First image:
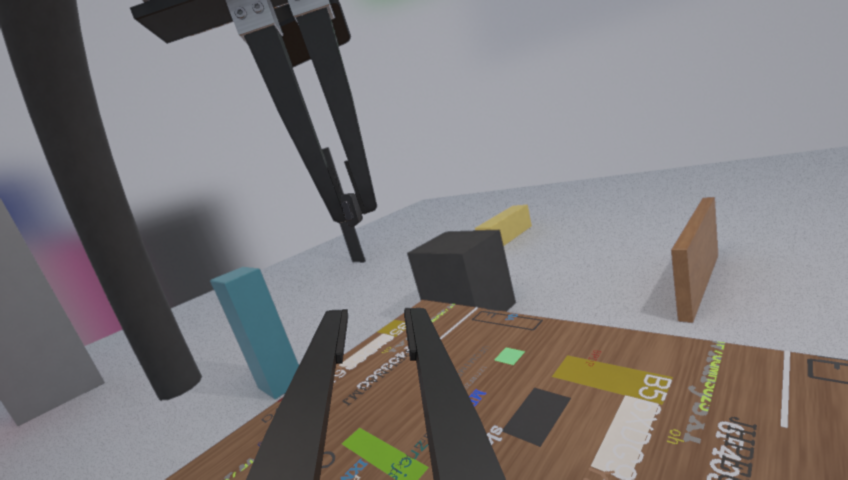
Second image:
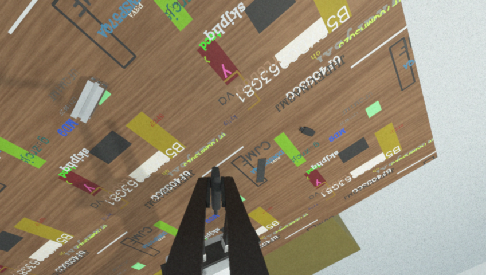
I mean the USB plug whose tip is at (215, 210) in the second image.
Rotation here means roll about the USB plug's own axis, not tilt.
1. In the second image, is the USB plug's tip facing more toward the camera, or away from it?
away
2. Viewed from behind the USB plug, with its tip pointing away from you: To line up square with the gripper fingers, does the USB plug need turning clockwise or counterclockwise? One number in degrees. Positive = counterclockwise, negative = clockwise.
-4
